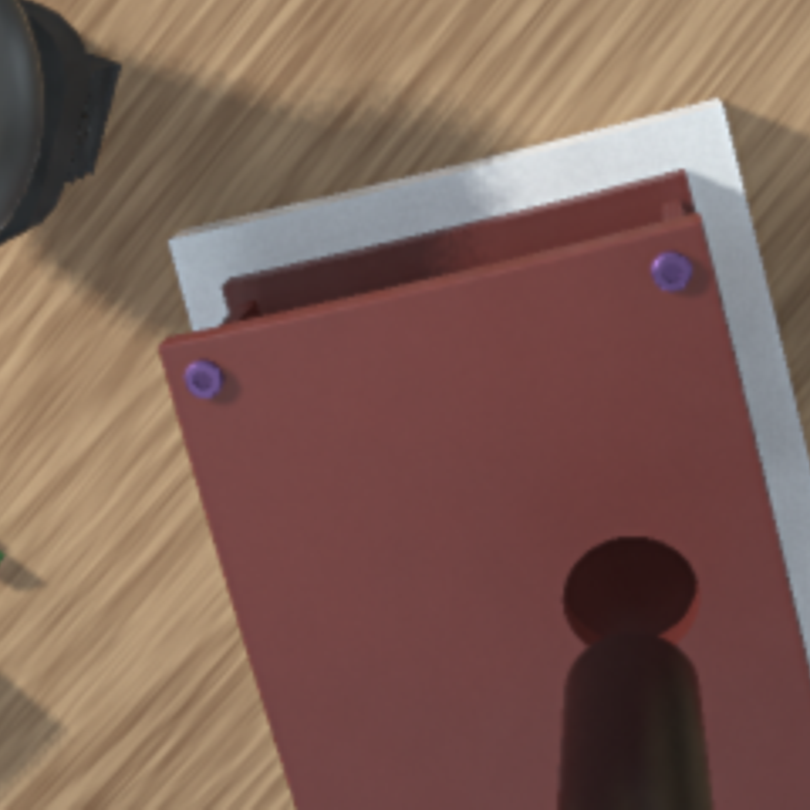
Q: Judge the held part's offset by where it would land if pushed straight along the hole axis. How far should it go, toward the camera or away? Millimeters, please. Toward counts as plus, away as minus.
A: +3 mm
